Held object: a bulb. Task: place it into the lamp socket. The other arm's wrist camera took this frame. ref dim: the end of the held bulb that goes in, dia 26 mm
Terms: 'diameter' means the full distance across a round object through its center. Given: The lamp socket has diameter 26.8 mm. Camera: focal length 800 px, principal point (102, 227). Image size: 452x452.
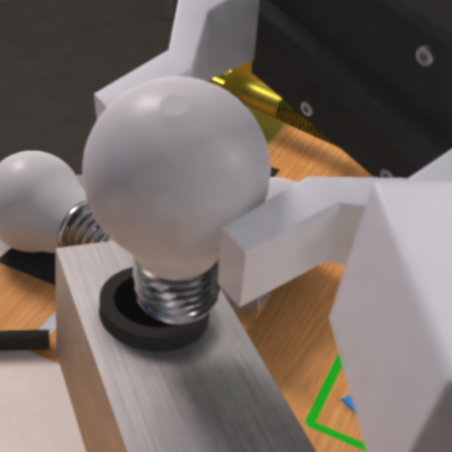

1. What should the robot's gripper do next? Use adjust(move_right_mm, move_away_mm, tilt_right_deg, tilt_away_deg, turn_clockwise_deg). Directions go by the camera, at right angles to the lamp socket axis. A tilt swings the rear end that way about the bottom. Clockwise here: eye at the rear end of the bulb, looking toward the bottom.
adjust(-6.6, 10.3, 4, 19, 0)
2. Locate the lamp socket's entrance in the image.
(155, 299)
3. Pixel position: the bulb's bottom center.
(177, 289)
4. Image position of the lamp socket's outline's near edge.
(151, 327)
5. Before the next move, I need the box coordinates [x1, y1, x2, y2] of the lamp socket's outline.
[114, 273, 196, 327]
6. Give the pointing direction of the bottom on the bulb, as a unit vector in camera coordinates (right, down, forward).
[0.09, 0.59, 0.80]
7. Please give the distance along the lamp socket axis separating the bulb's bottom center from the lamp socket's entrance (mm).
13.6 mm
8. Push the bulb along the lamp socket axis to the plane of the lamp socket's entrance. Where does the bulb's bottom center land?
(173, 322)
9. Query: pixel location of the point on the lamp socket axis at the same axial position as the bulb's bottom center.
(158, 266)
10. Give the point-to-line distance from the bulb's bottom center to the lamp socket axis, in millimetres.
12.3 mm
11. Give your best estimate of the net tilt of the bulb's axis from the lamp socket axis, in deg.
19°
